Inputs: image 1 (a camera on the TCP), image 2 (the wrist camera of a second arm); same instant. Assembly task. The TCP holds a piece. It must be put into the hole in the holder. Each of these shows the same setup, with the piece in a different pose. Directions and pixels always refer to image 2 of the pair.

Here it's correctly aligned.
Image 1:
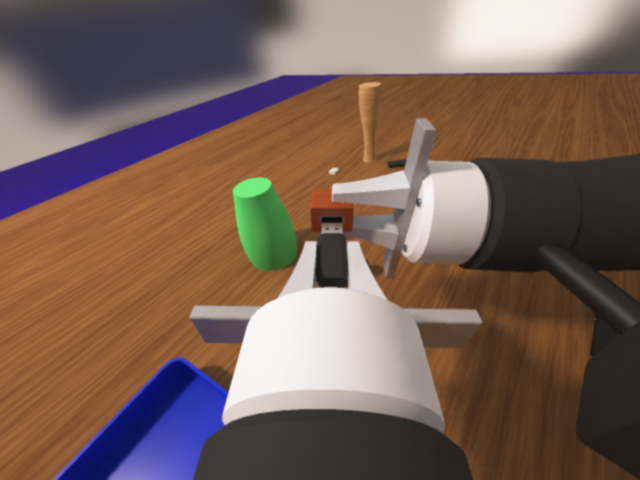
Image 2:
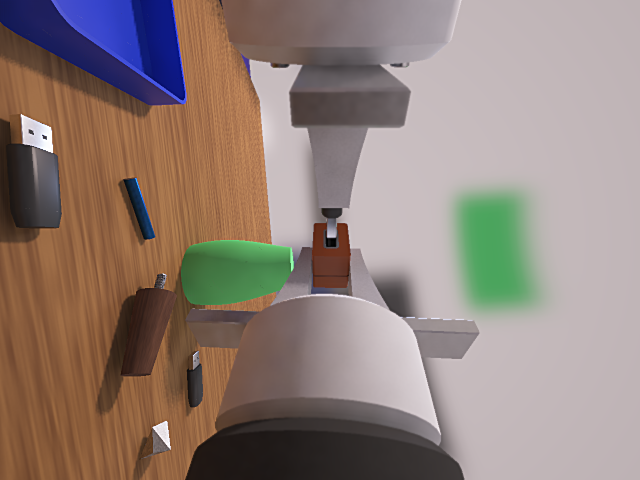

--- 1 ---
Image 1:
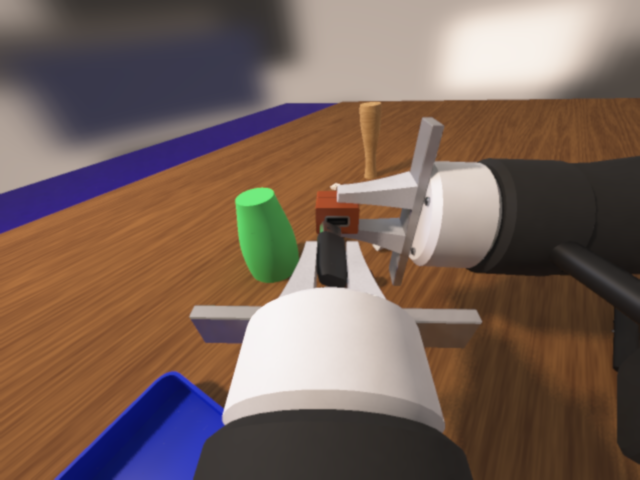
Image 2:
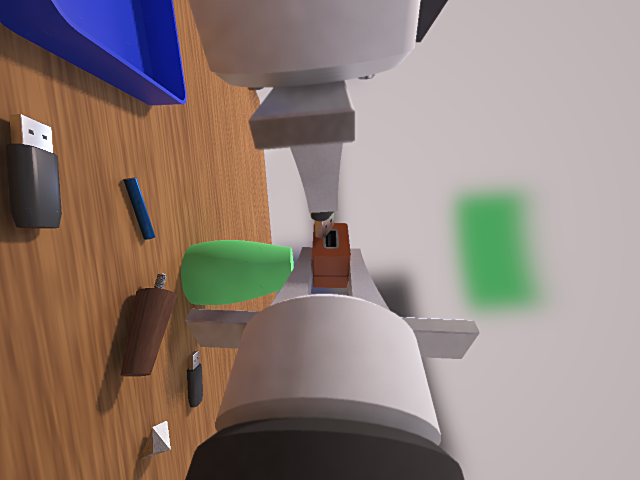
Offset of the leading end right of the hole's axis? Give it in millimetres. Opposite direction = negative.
-3.0

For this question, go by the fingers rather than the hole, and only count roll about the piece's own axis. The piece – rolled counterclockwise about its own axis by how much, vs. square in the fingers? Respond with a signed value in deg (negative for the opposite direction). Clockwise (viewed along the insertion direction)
-28
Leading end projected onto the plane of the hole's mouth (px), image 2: (325, 233)
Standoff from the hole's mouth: 1.4 mm

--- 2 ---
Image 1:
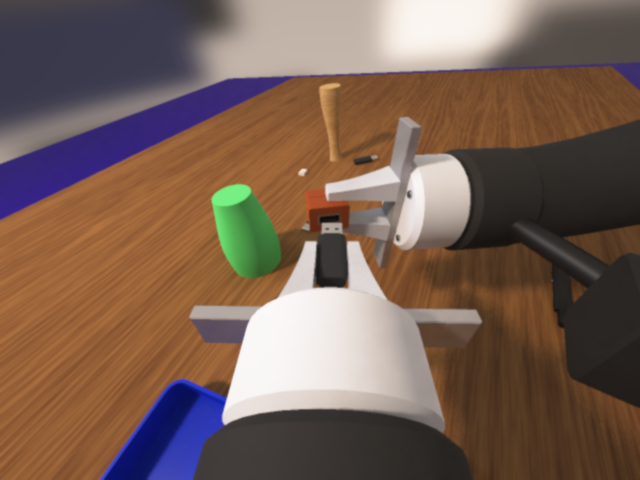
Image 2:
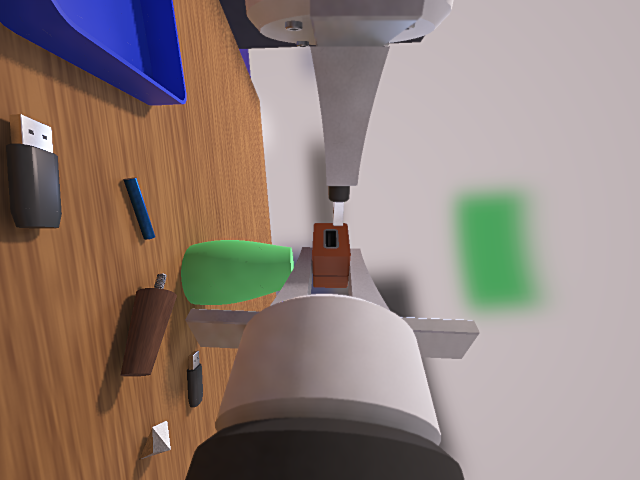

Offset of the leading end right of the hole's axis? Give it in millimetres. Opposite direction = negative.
2.9

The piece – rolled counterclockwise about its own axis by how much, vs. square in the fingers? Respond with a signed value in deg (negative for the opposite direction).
0
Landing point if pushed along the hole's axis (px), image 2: (336, 238)
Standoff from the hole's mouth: 11.0 mm

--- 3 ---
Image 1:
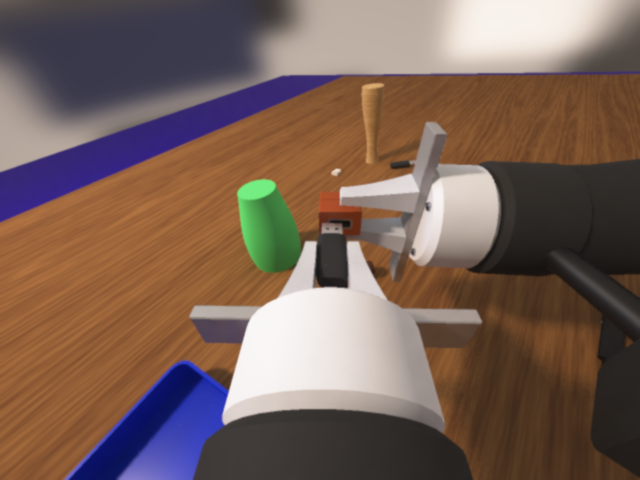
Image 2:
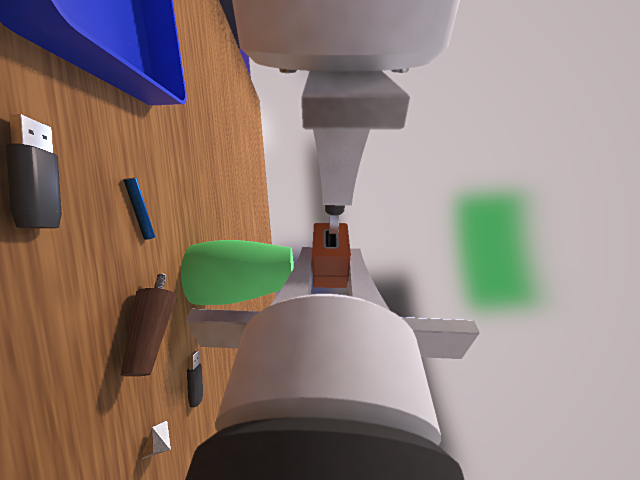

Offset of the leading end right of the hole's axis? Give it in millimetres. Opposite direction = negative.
1.3

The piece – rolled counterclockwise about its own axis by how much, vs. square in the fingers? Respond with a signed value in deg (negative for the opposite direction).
-2
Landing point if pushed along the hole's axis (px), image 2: (333, 232)
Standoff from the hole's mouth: 3.7 mm
